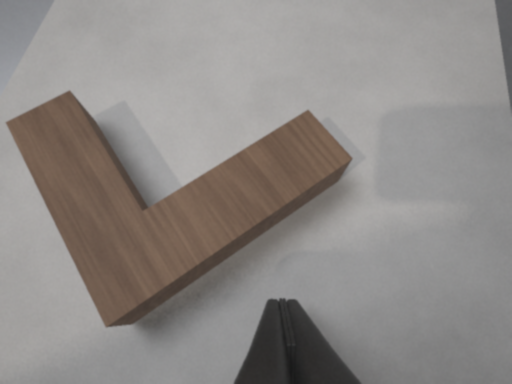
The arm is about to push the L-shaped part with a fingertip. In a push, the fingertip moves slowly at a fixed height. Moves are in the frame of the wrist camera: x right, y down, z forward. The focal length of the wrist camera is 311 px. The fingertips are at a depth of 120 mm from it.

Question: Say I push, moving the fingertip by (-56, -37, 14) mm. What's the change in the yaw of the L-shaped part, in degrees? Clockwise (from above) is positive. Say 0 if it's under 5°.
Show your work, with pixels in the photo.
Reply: The push goes from (281, 319) to (150, 219).
In the photo, it goes mostly left.
The center of mass is at (168, 198).
The push's line passes below the center of mass.
Pushing left, below the center of mass, turns it clockwise.
Answer: 13

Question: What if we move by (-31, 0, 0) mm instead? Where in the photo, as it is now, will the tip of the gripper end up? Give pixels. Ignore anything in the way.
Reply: (202, 319)
